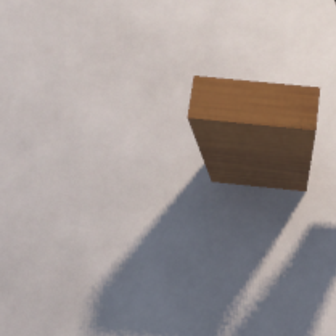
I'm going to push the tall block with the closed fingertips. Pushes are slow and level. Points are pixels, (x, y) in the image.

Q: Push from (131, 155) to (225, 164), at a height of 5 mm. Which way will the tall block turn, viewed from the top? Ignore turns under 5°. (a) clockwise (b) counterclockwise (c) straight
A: c
